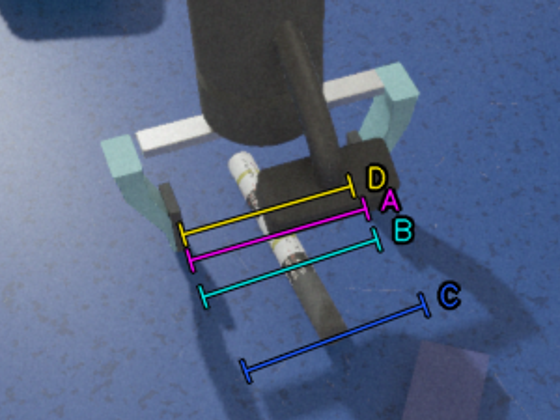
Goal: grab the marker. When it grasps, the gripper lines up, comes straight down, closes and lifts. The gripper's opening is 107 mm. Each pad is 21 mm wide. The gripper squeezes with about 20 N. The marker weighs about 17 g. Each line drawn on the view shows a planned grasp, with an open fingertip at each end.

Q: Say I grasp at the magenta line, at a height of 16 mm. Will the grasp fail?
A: Yes.
